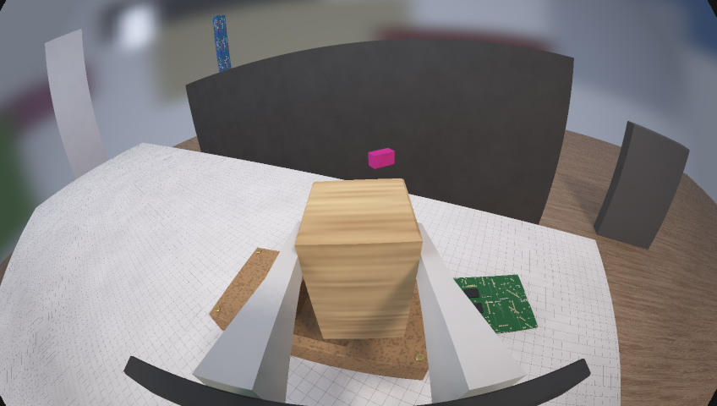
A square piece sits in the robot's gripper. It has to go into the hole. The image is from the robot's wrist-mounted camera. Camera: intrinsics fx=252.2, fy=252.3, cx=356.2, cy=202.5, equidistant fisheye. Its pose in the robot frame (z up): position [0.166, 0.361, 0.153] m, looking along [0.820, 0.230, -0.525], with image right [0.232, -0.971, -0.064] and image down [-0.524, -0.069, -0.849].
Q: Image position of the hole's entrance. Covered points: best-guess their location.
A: (322, 309)

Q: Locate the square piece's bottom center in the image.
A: (363, 307)

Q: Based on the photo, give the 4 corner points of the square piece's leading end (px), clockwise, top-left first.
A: (331, 281), (394, 279), (401, 335), (326, 337)

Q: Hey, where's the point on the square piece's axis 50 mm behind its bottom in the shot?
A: (359, 241)

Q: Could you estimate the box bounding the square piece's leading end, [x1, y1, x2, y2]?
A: [326, 279, 401, 337]

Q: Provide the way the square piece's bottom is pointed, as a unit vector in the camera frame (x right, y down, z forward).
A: [0.04, 0.83, 0.55]

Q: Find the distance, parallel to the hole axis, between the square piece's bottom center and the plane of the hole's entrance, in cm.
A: 1.3 cm

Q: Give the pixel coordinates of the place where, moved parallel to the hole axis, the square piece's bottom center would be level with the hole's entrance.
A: (364, 319)

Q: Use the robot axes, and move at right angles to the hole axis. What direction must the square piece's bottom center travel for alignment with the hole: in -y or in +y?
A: +y

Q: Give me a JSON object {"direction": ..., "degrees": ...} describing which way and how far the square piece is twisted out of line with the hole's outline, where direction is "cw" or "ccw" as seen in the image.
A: {"direction": "ccw", "degrees": 13.1}

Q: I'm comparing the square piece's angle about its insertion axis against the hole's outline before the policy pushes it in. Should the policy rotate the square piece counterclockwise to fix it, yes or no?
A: No.

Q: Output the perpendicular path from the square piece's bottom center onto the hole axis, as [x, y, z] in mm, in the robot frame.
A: [1.9, 26.9, 0.0]

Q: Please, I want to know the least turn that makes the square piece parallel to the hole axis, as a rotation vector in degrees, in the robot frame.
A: [-1, 1, 0]

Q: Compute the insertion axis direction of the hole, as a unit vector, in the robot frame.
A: [0.00, 0.00, -1.00]

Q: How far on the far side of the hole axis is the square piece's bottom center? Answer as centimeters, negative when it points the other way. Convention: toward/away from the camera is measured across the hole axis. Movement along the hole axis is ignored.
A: -1.3

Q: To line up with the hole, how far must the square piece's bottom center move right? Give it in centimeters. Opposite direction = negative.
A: -2.4

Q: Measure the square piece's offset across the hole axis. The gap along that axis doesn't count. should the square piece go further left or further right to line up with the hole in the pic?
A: further left

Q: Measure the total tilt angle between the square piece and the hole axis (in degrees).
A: 2.0°
